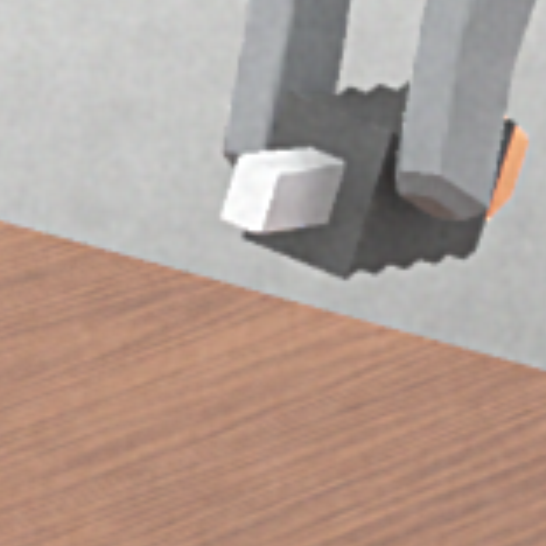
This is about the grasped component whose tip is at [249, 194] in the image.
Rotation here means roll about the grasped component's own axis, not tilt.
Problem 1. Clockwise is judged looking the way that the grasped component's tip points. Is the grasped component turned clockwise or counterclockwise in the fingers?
counterclockwise

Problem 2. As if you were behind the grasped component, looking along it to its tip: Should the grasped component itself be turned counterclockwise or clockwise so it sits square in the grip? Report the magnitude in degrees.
14.6 deg clockwise

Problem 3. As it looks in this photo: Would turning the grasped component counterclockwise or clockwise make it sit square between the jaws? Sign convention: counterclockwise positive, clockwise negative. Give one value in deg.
14.6

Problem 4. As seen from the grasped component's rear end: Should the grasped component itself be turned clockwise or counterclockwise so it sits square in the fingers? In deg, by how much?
14.6 deg clockwise
